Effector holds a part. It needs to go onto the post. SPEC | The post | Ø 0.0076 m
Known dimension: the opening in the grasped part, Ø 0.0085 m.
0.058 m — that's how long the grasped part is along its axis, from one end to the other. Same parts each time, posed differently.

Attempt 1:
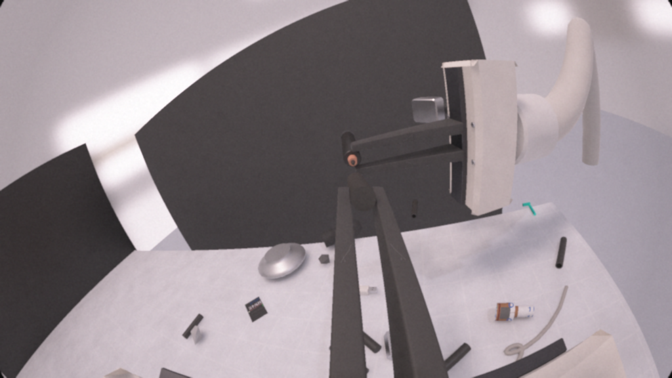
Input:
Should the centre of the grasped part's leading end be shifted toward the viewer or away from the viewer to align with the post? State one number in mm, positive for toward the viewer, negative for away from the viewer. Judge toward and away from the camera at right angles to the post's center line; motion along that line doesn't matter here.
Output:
+4.9

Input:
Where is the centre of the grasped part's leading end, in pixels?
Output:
(355, 180)

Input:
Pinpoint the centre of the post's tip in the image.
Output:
(353, 164)

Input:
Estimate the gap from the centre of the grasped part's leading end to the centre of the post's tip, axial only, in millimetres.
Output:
22.9 mm

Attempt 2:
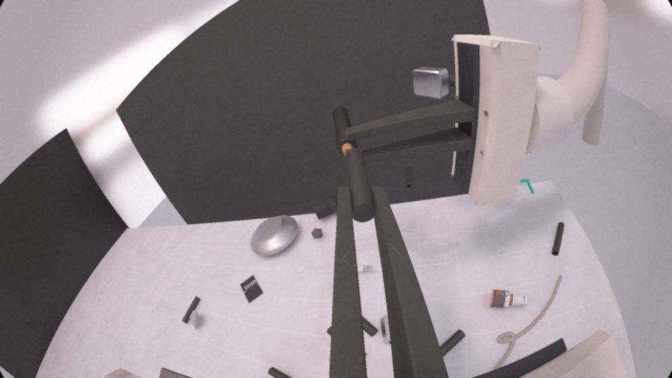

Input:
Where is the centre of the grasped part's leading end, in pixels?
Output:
(354, 155)

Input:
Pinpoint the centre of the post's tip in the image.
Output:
(349, 156)

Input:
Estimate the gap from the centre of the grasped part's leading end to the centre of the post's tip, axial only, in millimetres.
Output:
0.4 mm

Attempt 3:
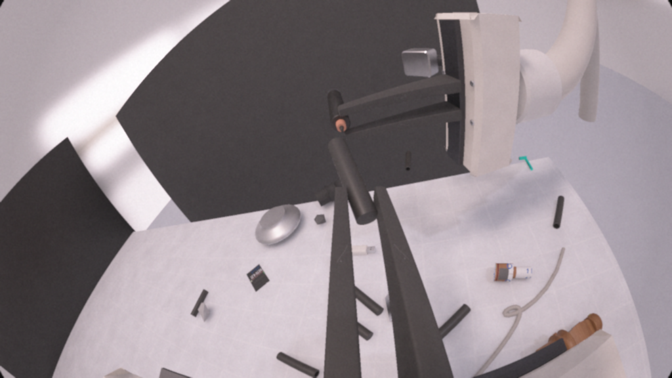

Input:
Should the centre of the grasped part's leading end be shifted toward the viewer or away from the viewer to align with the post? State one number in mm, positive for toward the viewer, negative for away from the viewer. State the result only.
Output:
+0.4

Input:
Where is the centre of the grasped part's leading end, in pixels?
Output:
(336, 144)

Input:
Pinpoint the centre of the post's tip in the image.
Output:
(342, 130)

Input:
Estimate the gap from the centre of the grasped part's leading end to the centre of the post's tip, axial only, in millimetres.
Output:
20.0 mm

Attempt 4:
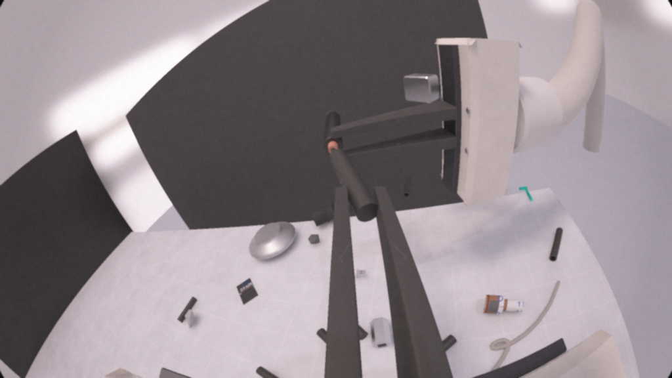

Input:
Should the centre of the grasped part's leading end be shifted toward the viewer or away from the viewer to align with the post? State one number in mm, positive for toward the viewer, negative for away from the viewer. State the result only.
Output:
-2.2

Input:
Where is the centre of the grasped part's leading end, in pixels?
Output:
(337, 156)

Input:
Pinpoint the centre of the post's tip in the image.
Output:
(333, 152)

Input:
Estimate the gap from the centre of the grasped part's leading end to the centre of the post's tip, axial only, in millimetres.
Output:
12.1 mm

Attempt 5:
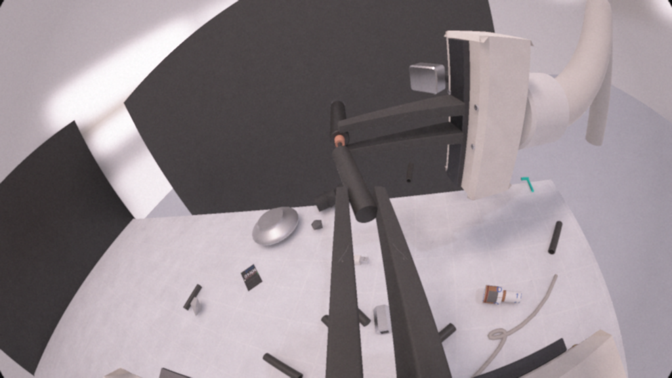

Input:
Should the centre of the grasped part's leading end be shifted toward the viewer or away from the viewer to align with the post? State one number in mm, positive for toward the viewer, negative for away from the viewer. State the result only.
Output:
-1.7

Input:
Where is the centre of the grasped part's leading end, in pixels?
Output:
(340, 153)

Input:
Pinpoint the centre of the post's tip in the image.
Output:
(340, 147)

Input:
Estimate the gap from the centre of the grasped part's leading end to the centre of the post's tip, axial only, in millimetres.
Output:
12.2 mm
